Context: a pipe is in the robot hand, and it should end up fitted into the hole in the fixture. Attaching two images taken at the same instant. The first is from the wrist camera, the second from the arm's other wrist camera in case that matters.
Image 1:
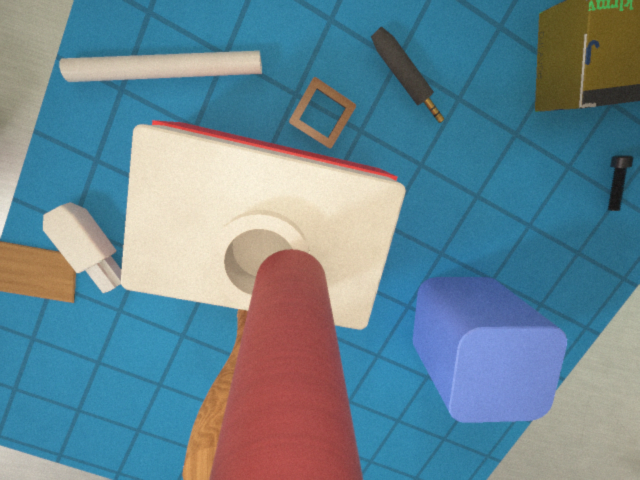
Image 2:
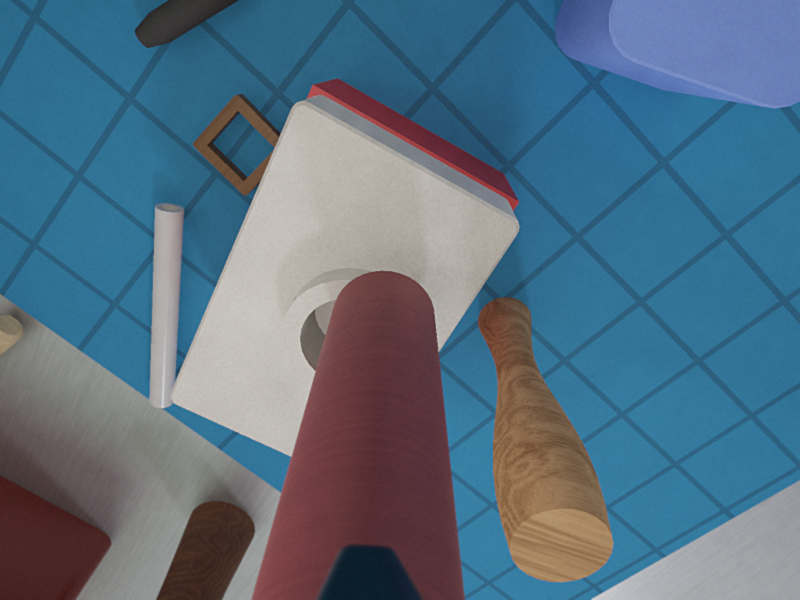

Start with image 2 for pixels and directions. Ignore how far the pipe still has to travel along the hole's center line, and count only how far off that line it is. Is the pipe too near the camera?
Yes

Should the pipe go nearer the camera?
No

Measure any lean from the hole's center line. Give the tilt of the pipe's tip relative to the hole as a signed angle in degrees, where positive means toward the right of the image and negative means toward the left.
-3°

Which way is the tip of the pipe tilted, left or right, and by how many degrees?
Left, 3 degrees

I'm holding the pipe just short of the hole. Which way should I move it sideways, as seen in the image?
Left.

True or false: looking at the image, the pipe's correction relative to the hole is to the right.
False
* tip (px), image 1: [291, 282]
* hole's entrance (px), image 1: [260, 263]
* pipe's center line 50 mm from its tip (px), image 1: [289, 370]
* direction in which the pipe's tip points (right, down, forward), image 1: [-0.08, -0.34, 0.94]
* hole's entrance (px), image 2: [348, 343]
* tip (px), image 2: [383, 318]
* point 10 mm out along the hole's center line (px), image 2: [342, 363]
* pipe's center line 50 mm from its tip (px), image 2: [372, 454]
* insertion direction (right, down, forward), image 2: [0.06, -0.41, 0.91]
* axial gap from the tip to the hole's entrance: 2 mm
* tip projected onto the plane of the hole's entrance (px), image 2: [384, 314]
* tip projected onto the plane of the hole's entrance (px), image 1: [291, 279]
